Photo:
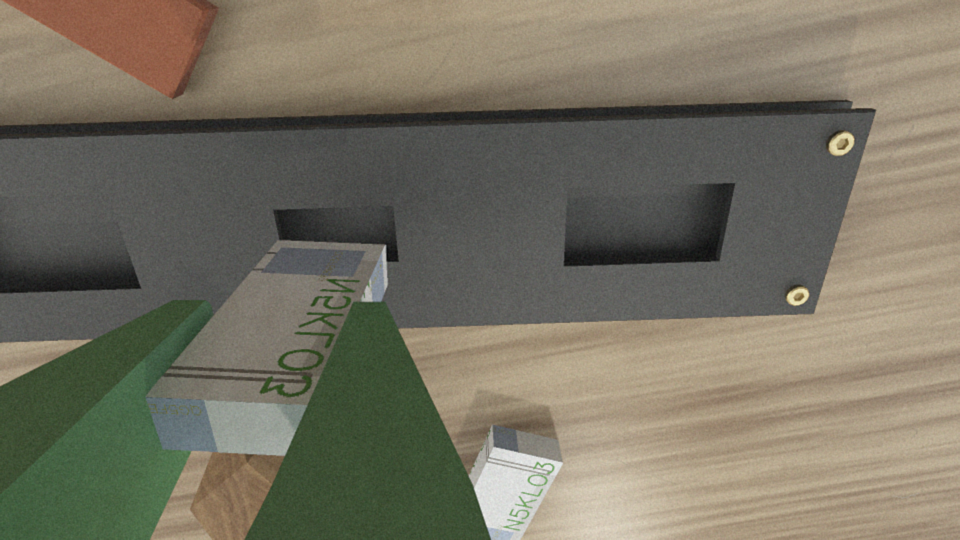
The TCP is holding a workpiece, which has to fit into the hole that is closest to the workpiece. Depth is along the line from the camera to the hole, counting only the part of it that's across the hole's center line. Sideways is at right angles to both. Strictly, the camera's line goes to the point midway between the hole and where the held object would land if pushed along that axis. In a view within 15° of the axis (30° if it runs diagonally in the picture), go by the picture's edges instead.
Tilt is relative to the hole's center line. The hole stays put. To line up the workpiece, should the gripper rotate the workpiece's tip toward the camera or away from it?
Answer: Rotate the tip 2° away from the camera.

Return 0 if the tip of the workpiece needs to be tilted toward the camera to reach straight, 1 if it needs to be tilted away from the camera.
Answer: 1

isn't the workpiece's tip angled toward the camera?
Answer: yes

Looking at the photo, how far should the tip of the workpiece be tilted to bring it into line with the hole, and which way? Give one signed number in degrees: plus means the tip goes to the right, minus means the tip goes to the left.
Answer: -4°

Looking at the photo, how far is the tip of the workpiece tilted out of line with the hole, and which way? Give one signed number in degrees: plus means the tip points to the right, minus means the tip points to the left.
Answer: 4°

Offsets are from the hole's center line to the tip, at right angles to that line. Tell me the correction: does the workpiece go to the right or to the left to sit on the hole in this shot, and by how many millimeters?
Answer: To the left, 1 millimeter

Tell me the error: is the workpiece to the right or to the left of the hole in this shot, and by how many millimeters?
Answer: To the right, 1 millimeter

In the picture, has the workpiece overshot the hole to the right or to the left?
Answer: It has overshot to the right.

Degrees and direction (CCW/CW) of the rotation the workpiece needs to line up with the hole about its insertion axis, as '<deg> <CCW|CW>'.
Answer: 3 CCW

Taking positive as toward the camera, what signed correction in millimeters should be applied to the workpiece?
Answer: -1 mm

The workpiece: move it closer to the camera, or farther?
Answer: Farther
